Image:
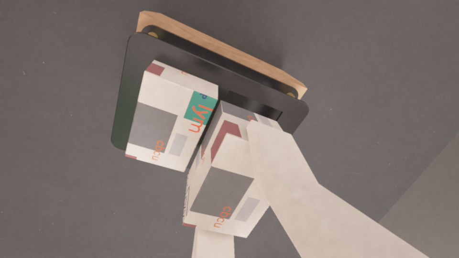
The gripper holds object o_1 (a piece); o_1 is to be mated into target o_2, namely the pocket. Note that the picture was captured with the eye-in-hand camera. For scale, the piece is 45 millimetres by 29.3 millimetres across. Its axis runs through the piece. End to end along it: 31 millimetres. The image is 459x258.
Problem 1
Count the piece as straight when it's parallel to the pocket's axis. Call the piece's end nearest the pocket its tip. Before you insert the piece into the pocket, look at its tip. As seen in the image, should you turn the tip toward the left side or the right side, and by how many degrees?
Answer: The right side, 4 degrees
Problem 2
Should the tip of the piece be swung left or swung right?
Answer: It should be swung right.
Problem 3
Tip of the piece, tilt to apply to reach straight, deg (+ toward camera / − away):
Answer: 6°
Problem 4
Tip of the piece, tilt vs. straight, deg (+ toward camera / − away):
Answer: -6°
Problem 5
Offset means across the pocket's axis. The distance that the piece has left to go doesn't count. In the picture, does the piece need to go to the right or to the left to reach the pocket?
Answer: It needs to go to the right.
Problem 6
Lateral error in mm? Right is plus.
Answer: -4 mm
